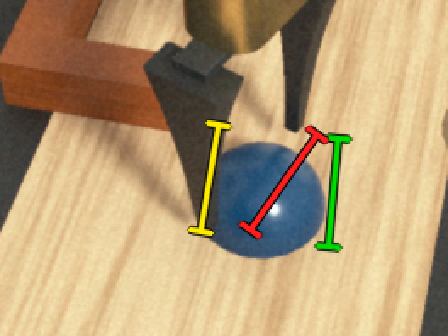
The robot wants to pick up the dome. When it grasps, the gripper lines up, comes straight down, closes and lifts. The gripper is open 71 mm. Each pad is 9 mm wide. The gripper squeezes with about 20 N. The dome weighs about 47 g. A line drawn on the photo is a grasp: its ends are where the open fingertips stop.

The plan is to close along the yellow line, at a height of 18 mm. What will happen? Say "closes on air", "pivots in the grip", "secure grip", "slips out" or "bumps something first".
slips out
